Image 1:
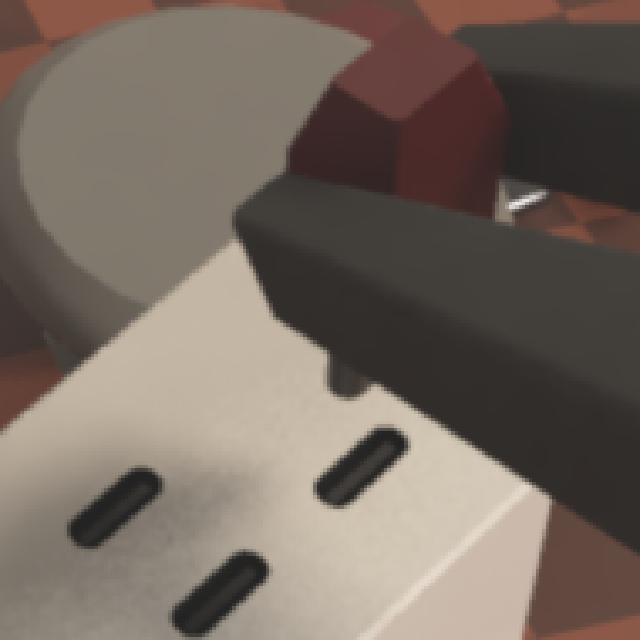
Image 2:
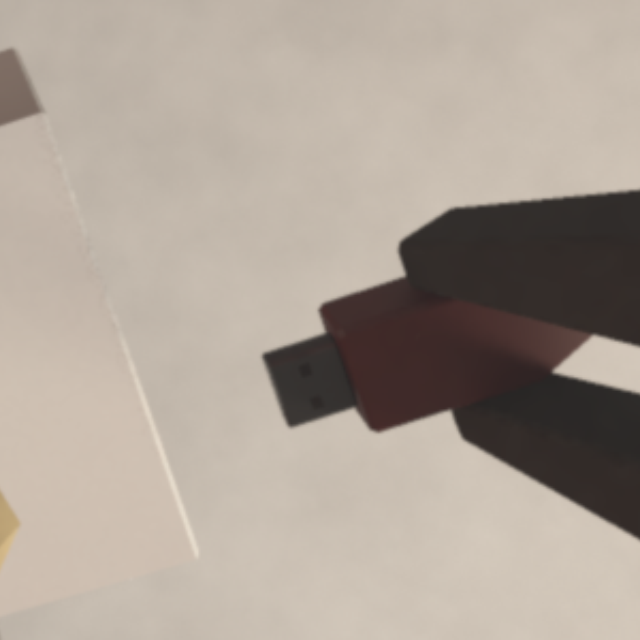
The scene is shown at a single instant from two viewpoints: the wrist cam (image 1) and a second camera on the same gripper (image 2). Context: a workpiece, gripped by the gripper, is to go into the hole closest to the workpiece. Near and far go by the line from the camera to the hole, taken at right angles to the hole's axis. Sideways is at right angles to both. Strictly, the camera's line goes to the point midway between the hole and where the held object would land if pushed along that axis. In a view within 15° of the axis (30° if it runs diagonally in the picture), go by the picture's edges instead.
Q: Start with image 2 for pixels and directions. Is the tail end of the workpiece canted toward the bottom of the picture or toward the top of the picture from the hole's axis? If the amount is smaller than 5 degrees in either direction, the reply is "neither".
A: neither

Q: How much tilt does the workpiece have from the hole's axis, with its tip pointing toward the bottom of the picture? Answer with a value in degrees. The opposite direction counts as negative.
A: +1

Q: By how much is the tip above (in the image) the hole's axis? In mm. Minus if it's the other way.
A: 0.0

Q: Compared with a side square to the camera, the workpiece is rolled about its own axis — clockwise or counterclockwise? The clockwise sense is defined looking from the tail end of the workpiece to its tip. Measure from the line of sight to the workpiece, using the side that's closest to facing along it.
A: Counterclockwise

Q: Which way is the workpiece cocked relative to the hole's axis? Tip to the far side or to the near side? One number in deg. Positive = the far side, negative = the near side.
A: +1

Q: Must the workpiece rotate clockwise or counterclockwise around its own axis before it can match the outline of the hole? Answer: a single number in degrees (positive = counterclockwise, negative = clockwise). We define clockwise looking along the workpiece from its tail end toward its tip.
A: +1
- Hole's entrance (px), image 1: (361, 466)
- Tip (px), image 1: (374, 360)
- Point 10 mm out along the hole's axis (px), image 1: (371, 381)
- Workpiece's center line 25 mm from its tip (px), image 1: (399, 116)
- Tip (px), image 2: (274, 391)
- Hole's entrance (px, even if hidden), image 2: (153, 428)
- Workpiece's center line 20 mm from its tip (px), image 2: (475, 326)
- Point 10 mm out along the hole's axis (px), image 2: (251, 398)
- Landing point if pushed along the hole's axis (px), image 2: (153, 428)
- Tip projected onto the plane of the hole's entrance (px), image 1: (361, 466)
